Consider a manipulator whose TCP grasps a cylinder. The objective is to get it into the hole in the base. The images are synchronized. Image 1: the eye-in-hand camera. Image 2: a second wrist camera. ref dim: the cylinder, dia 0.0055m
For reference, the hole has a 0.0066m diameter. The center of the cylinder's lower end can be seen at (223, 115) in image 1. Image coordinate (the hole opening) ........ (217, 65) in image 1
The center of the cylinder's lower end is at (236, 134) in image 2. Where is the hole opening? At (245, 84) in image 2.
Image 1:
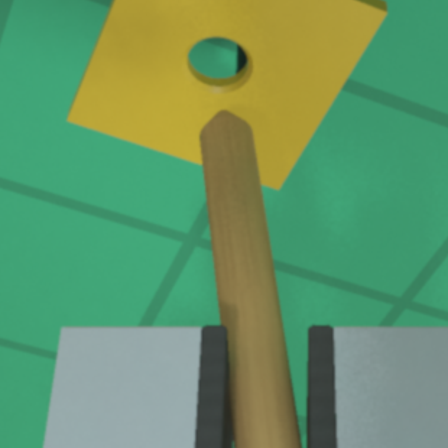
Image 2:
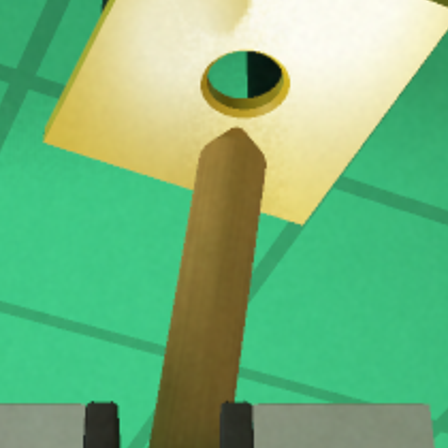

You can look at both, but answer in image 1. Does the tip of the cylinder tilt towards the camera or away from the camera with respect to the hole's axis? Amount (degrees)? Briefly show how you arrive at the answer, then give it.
Tip at (223, 115)
30 mm back along its center line: (253, 336)
If it were straight, that would be at (211, 338)
The difference has a component of 2.4 px towards the camera
At about 7.13 px/mm, that's 2.4 / 7.13 = 0.3 mm
Its back end leans asin(0.3 / 30) = 1° that way, so its tip points away from the camera
Answer: away, 1°

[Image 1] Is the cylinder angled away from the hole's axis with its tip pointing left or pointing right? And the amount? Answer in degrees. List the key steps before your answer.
Tip at (223, 115)
30 mm back along its center line: (253, 336)
If it were straight, that would be at (211, 338)
The difference has a component of 41.8 px right
At about 11.35 px/mm, that's 41.8 / 11.35 = 3.7 mm
Its back end leans asin(3.7 / 30) = 7° that way, so its tip points left
Answer: left, 7°

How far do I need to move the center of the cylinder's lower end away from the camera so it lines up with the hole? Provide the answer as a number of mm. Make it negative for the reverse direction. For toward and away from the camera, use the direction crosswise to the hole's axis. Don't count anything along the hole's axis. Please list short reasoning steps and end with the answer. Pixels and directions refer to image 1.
Image 1: tip at (223, 115), hole at (217, 65)
Image 2: tip at (236, 134), hole at (245, 84)
Let g be the gap along the axis, d the offset away from image 1's camera, and s the offset to the right in image 1
s ≈ 0.9 mm
In image 1 it looks 5.1 mm out along the axis: 0.62 g + 0.79 d = 5.1
In image 2 it looks 3.9 mm out along the axis: 0.66 g - 0.74 d - 0.1 s = 3.9
Solving: g = 7.1 mm, d = 0.9 mm
Answer: -0.9
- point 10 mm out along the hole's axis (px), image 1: (213, 126)
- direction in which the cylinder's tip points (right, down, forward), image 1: [-0.12, -0.76, 0.64]
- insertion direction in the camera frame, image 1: [0.00, -0.77, 0.64]
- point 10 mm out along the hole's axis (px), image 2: (247, 167)
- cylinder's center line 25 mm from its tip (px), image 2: (200, 372)
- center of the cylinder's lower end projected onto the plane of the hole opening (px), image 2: (235, 76)
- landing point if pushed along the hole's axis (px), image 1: (225, 72)

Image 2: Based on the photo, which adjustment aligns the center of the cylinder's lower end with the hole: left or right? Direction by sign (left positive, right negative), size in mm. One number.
-0.8
